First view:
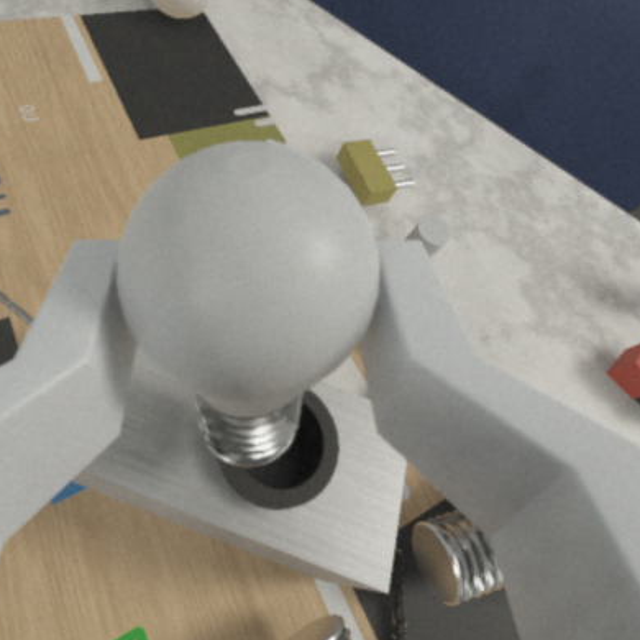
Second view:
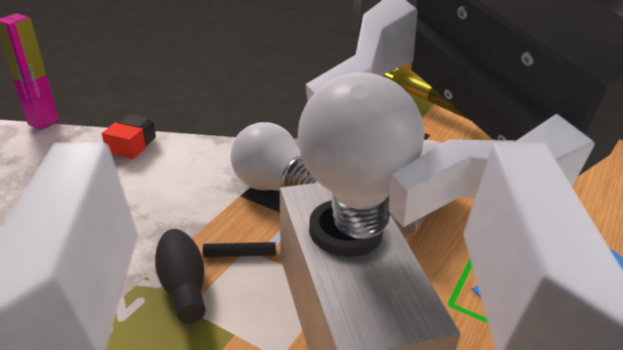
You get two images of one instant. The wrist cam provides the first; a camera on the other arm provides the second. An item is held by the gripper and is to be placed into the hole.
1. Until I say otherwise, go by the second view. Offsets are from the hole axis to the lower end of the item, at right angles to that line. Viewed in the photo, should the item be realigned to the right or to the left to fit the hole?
Left
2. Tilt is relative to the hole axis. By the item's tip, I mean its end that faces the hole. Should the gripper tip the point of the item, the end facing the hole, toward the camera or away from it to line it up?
Toward the camera
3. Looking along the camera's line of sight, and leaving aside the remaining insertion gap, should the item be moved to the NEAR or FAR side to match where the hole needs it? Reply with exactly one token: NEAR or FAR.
FAR
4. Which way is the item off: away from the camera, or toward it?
toward
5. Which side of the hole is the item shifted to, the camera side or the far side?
The camera side, 10 mm.
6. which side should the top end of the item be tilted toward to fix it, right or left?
right
